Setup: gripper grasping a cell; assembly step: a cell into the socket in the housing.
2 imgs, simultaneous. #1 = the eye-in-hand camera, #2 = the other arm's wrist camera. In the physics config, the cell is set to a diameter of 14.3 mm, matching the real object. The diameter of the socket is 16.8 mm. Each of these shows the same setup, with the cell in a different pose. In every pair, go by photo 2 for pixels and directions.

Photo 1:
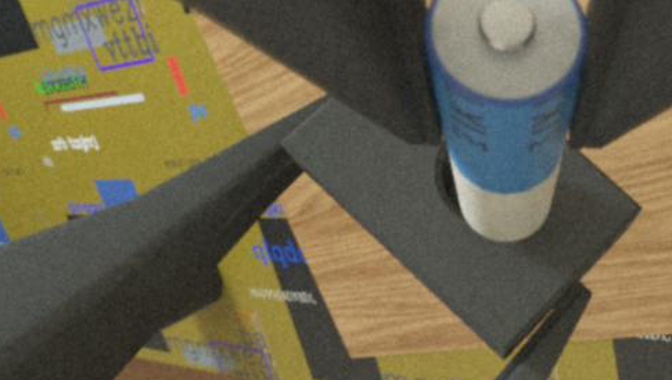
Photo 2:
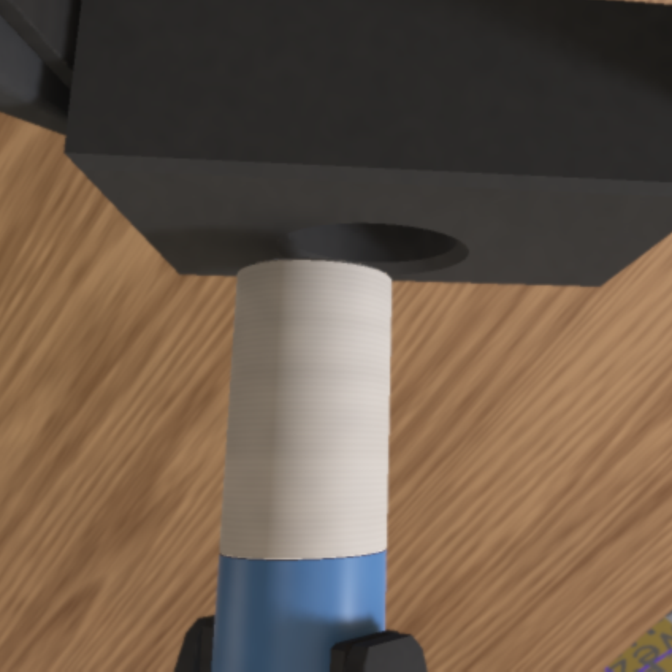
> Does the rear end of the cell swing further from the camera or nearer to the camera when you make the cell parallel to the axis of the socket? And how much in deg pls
0 degrees
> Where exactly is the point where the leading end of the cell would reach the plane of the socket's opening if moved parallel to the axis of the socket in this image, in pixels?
(317, 242)
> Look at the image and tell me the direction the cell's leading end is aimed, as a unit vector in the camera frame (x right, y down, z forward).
[0.00, -0.98, 0.22]

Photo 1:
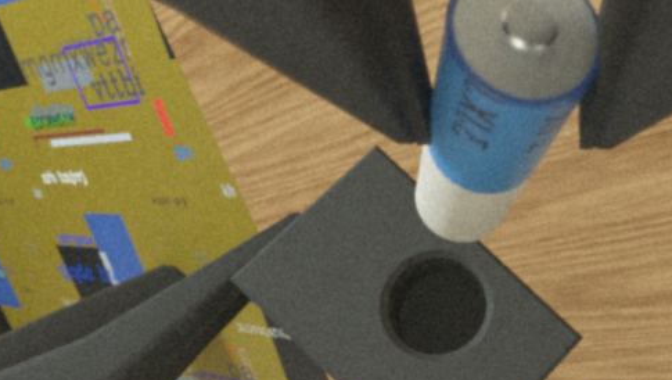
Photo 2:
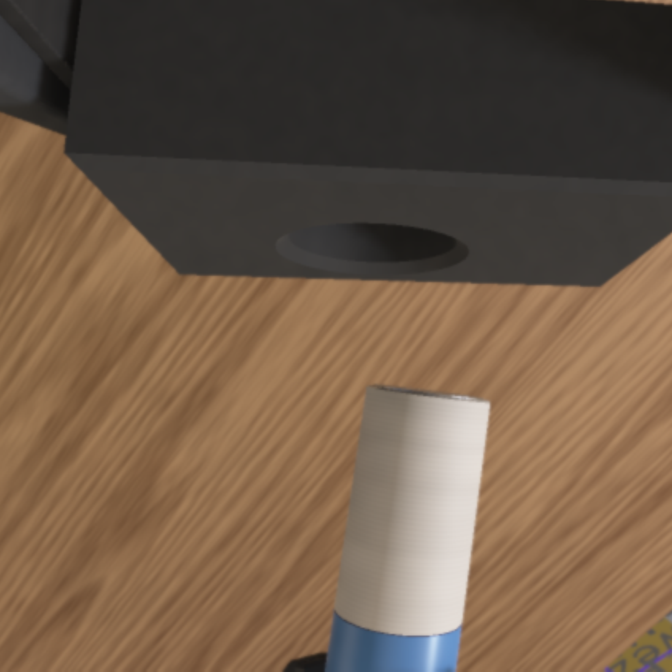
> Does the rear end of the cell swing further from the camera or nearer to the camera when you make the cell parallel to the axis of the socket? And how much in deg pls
nearer, 7 degrees
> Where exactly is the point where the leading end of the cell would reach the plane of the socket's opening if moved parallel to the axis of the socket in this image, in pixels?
(429, 285)
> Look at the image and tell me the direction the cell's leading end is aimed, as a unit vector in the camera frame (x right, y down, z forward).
[0.13, -0.99, 0.11]

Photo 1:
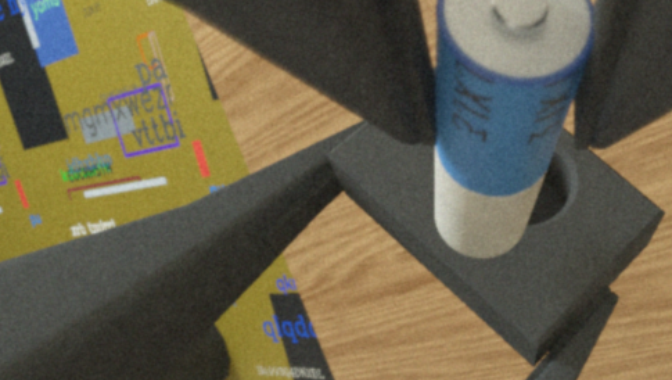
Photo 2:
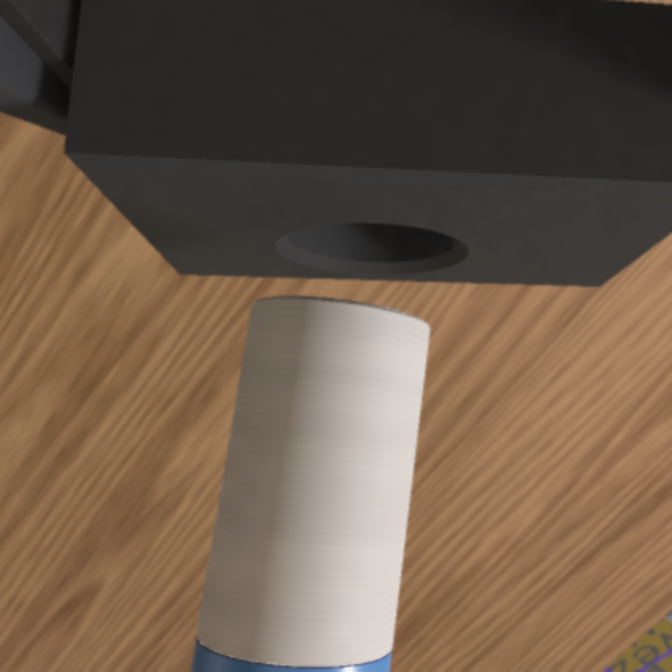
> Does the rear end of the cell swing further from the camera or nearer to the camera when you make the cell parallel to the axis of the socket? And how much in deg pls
nearer, 2 degrees
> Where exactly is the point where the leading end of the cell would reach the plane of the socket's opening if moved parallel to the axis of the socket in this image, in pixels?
(346, 210)
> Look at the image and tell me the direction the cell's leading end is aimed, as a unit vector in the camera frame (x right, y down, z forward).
[0.10, -0.97, 0.21]
